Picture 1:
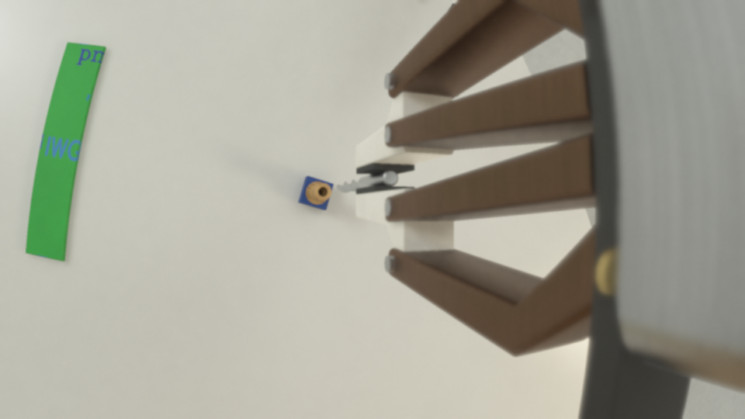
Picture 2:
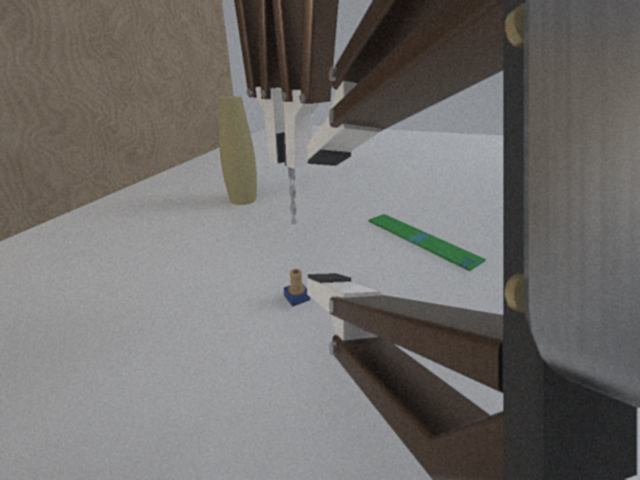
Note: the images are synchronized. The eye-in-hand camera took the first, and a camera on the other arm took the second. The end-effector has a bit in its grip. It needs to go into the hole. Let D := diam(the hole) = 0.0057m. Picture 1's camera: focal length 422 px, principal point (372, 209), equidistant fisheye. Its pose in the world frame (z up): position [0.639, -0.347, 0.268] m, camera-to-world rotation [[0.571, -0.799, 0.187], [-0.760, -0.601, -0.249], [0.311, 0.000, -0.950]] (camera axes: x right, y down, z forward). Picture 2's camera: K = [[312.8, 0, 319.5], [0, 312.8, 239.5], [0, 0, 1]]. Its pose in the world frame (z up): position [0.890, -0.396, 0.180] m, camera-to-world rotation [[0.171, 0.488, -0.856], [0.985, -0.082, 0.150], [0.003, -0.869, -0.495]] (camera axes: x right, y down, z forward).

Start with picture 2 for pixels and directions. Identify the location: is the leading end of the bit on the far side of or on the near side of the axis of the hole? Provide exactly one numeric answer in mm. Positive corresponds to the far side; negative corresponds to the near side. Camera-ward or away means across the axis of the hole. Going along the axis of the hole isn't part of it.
0
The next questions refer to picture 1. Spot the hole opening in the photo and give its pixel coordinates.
(323, 191)
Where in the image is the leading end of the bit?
(341, 187)
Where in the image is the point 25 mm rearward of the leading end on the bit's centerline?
(355, 185)
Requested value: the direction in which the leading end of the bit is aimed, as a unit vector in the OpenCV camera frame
[-0.31, 0.00, 0.95]
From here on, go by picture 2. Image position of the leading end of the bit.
(293, 223)
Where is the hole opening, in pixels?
(295, 271)
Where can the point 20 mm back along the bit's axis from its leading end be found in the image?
(292, 199)
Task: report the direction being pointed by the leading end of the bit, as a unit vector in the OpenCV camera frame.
[0.00, 0.87, 0.50]
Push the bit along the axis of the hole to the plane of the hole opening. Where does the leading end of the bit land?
(295, 271)
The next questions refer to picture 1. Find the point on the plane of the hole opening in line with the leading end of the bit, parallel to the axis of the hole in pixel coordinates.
(322, 191)
